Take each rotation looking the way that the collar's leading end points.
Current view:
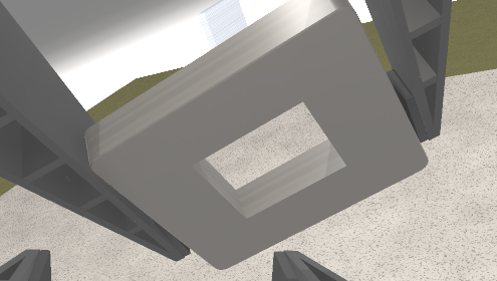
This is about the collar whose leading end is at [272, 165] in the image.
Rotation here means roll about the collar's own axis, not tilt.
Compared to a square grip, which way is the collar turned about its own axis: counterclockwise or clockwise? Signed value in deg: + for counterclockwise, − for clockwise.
-4
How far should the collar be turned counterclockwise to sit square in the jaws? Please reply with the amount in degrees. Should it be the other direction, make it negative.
4
